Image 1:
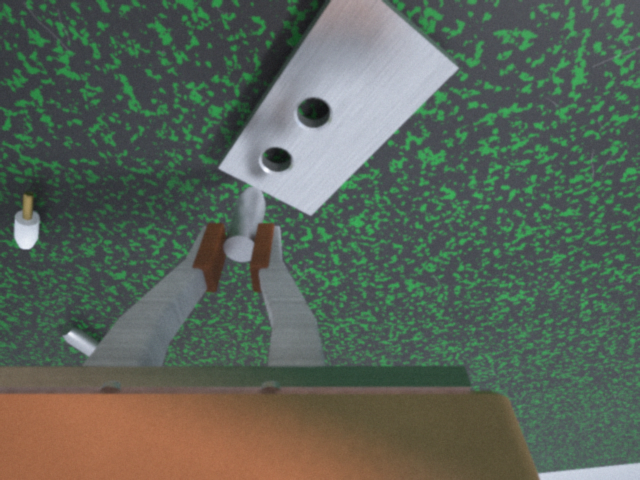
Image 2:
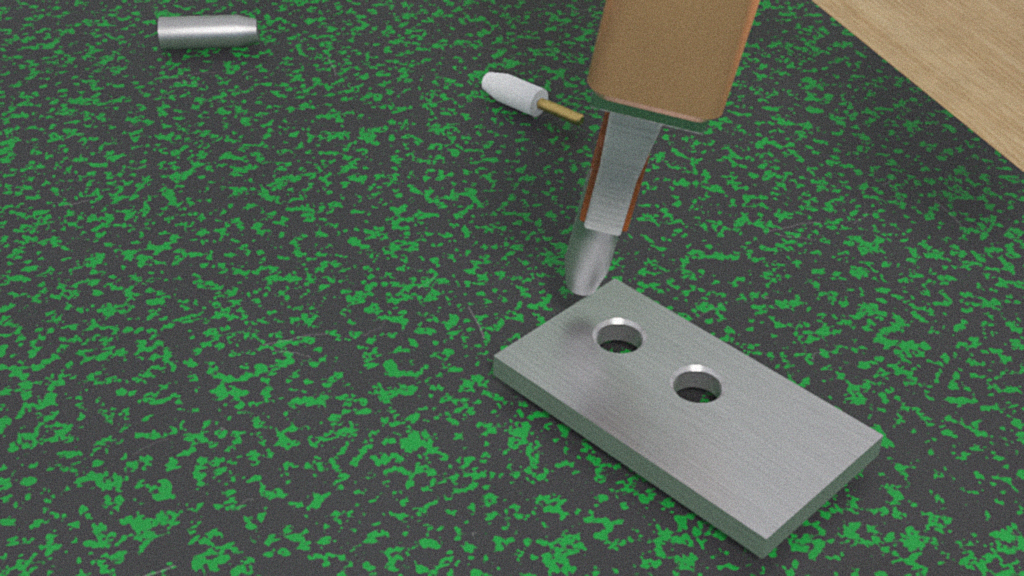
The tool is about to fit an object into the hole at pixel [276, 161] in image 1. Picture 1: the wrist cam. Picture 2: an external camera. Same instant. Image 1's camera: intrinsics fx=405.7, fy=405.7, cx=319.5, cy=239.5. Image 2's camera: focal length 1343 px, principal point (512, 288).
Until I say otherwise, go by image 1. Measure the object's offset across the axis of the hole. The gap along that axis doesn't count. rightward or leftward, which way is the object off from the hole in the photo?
leftward
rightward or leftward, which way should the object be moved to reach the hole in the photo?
rightward
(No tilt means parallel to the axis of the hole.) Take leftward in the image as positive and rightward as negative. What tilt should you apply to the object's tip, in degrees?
2°
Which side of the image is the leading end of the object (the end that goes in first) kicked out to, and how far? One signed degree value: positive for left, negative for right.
-2°
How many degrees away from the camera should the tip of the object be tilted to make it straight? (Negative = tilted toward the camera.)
-10°
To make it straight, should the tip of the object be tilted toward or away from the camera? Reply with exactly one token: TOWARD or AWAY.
TOWARD
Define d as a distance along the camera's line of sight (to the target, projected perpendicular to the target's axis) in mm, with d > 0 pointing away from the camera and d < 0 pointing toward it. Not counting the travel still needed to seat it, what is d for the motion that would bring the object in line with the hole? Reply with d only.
-13.5
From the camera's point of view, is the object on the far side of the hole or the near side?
The far side
